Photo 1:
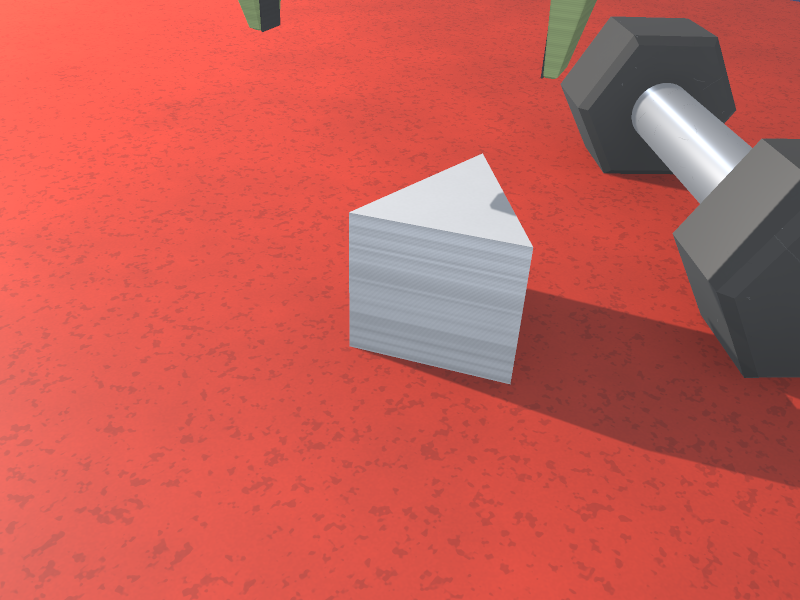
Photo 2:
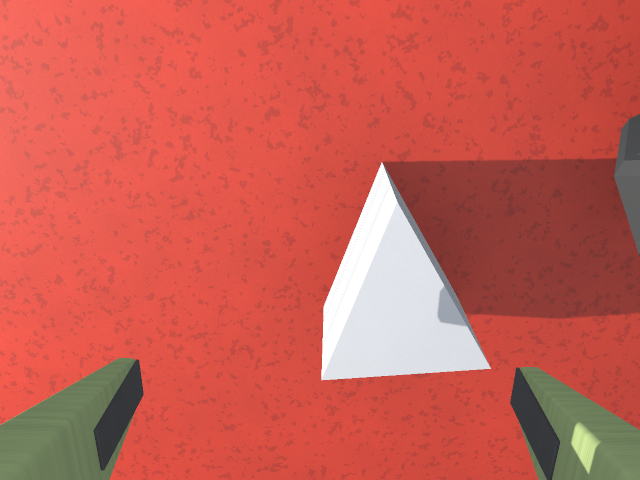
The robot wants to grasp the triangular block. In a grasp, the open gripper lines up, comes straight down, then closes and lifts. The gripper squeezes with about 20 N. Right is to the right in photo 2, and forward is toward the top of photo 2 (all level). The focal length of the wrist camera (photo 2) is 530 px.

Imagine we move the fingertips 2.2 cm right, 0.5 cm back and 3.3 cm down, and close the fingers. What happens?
The fingers miss it, and close on air.

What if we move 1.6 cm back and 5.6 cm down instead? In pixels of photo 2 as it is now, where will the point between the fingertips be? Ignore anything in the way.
[327, 312]

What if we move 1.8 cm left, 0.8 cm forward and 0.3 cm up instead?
[235, 357]

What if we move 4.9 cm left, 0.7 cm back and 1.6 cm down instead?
[122, 360]
